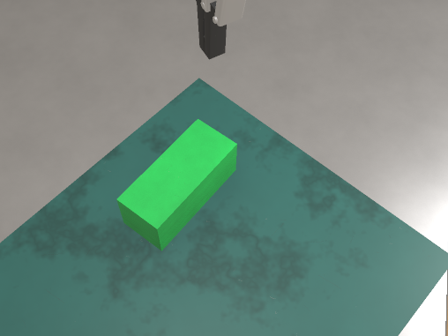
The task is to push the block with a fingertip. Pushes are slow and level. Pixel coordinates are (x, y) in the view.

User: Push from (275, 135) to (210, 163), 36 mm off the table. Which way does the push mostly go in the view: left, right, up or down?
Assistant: left

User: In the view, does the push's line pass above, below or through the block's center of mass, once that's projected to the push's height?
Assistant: Through it

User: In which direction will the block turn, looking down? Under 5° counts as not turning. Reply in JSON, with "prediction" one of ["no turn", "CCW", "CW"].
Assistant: {"prediction": "no turn"}
